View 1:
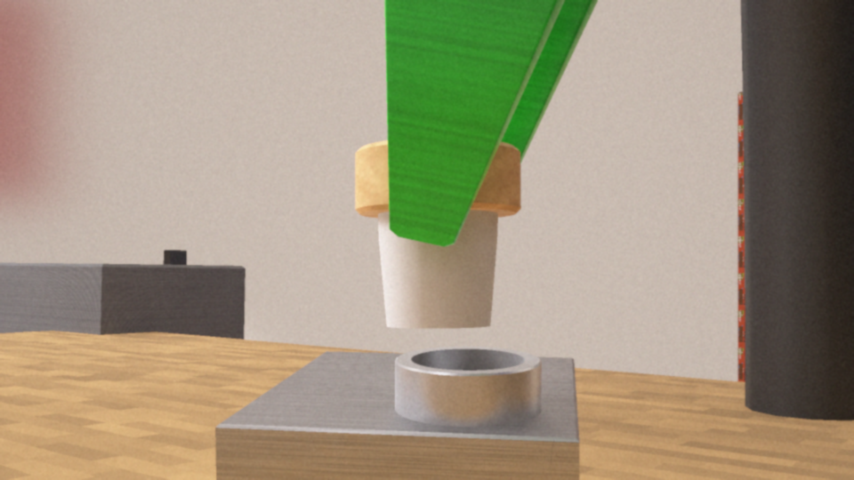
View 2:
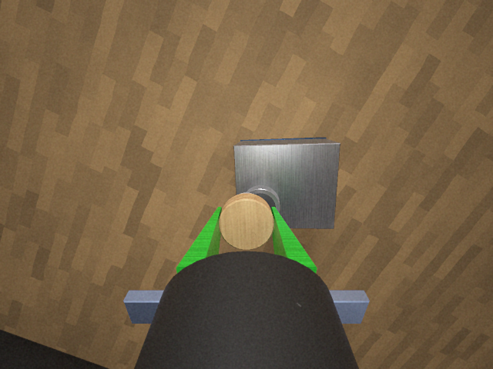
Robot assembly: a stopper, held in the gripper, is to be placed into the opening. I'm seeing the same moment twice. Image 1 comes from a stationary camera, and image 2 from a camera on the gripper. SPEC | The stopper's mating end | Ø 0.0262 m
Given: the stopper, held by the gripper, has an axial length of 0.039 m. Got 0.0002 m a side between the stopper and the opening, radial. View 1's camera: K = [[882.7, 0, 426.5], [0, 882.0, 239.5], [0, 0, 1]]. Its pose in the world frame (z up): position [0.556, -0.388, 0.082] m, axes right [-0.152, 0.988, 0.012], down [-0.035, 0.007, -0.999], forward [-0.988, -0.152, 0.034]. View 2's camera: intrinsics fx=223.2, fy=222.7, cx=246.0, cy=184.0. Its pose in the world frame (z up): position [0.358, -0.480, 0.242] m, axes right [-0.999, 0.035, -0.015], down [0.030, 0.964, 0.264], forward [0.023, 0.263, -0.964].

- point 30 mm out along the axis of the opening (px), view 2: [258, 222]
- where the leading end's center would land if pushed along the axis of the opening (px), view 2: [247, 201]
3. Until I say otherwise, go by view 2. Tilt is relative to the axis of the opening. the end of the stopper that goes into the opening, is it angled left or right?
left
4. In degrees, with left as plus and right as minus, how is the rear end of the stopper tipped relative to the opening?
-6°
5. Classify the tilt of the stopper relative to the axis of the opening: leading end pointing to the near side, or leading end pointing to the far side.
far side
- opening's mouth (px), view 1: [467, 358]
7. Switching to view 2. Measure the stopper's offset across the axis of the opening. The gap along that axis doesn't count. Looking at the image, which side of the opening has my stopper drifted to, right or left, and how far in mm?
Left, 12 mm
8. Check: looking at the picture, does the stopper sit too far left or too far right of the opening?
Too far left
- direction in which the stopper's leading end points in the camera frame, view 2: [0.00, -0.24, 0.97]
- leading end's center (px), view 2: [246, 205]
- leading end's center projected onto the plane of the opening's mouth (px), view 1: [438, 367]
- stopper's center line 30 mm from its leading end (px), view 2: [246, 220]
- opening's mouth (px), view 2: [260, 207]
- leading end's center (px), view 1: [438, 326]
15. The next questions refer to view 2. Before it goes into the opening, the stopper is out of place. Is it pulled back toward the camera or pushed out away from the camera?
Pulled back
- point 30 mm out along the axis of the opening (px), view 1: [468, 230]
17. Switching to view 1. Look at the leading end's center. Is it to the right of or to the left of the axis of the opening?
left
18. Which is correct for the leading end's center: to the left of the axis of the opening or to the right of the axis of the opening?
left
